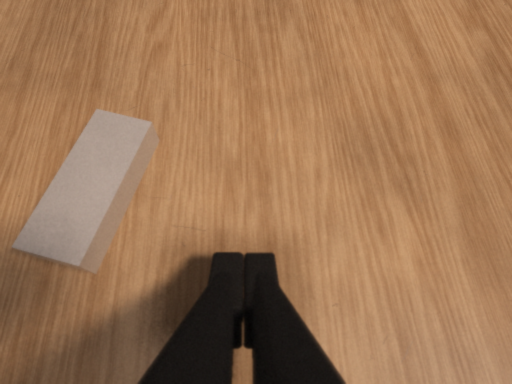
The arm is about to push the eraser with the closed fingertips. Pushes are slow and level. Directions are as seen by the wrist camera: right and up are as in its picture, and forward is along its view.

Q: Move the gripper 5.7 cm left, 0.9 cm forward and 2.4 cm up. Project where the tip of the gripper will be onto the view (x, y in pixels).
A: (80, 195)

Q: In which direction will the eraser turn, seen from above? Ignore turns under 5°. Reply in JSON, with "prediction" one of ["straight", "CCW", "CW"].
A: {"prediction": "CW"}

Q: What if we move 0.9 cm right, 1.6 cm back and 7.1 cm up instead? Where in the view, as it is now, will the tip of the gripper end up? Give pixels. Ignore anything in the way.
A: (275, 16)

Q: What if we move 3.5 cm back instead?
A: (237, 313)
